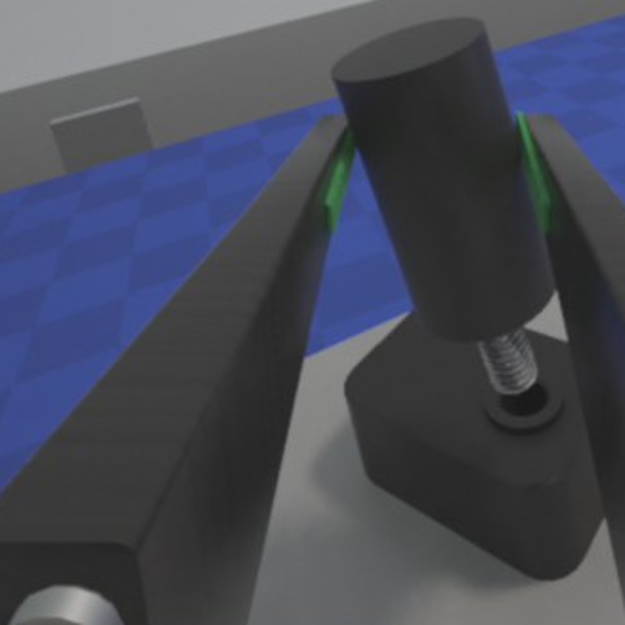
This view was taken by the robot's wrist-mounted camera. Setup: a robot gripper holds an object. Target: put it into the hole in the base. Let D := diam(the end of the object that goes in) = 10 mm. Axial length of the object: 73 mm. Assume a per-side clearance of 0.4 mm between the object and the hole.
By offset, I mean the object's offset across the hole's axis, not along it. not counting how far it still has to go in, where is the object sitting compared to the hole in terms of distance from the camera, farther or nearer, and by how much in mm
nearer, 13.3 mm
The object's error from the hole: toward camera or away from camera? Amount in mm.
Toward camera, 13.3 mm.
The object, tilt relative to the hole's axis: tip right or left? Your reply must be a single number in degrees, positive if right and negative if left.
7
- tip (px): [514, 375]
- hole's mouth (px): [522, 394]
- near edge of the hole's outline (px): [526, 413]
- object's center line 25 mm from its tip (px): [480, 273]
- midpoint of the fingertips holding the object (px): [437, 123]
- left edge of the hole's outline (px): [499, 398]
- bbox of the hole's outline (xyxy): [499, 376, 546, 413]
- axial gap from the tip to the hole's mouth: 17.5 mm
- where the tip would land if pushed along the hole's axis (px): [526, 444]
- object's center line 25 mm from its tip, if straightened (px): [495, 269]
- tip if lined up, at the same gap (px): [511, 330]
